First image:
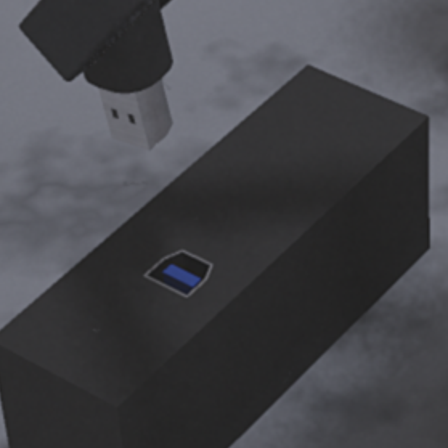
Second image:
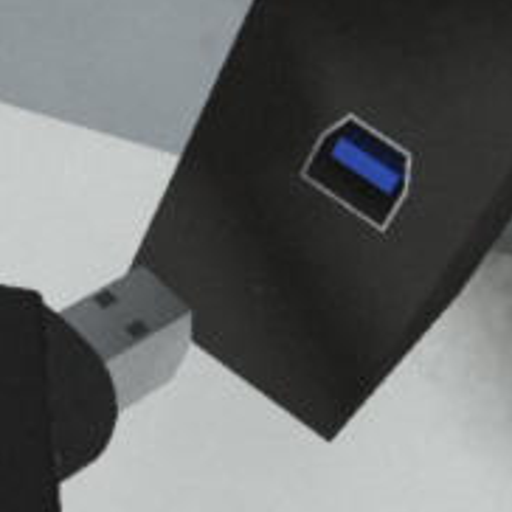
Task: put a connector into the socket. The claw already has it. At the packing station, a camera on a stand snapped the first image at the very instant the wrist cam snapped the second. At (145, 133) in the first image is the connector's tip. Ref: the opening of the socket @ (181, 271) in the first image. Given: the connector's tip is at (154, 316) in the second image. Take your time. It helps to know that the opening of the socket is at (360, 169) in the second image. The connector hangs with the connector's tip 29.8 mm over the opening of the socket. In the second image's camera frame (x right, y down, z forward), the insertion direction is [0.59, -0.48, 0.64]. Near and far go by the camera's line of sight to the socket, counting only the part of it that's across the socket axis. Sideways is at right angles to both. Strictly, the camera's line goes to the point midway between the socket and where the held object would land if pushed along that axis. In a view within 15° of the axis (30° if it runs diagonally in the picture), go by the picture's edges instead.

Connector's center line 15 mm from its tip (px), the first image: (125, 54)
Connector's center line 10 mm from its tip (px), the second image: (69, 366)
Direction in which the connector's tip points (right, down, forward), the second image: [0.71, -0.39, 0.59]
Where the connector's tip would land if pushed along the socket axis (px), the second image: (324, 161)
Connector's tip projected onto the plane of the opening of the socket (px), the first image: (160, 269)

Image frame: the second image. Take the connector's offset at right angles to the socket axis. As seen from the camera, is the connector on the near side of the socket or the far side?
far

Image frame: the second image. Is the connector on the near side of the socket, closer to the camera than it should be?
No

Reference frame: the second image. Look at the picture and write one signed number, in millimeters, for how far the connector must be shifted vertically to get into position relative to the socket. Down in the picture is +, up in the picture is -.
+2.7 mm

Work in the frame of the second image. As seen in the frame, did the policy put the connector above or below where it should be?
Above
